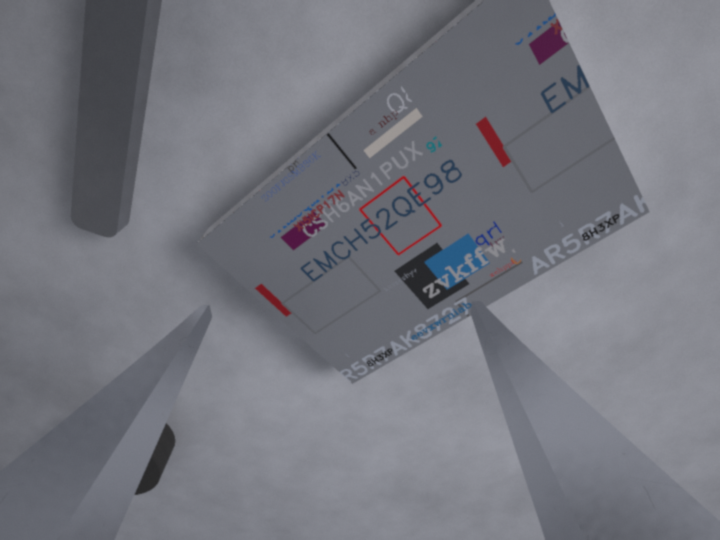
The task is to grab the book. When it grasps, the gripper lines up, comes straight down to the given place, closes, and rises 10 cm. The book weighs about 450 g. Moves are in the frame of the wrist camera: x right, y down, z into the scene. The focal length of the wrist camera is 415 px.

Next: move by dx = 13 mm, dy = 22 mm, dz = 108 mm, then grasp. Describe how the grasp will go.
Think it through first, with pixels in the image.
Open fingertips: (289, 327) and (446, 325)
Their height above the table: 6 mm
Way in: clear.
The fingers overlap it by 16 mm from their tips.
They meet a corner or a slope.
That's too steep for friction to hold.
Answer: It slips out as the fingers close.
